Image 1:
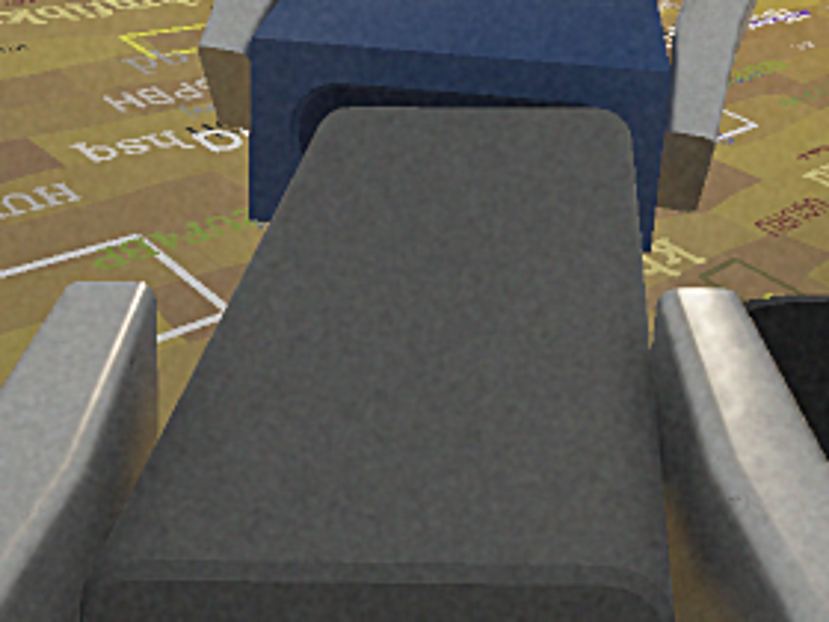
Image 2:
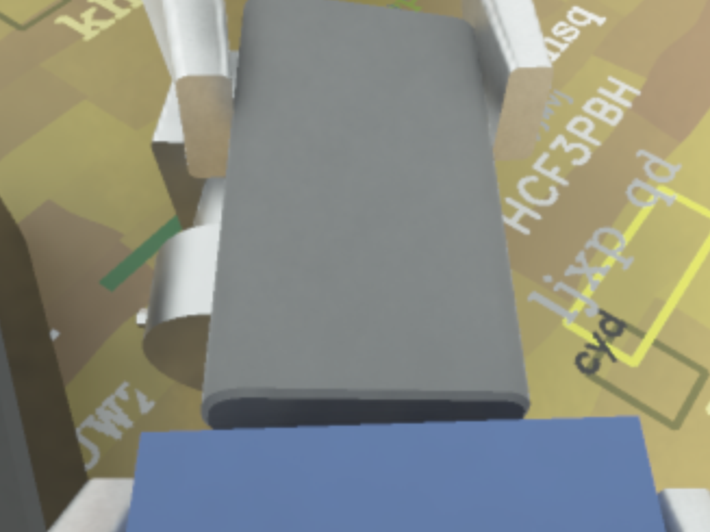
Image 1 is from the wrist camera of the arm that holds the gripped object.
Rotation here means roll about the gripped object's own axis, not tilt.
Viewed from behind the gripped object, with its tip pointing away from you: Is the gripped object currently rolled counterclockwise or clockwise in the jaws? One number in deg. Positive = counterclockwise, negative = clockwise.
5

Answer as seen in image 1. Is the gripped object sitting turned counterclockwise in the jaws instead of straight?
Yes

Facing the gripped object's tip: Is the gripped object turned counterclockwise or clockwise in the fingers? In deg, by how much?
5° clockwise

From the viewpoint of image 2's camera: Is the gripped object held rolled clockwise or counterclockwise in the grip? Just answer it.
Clockwise
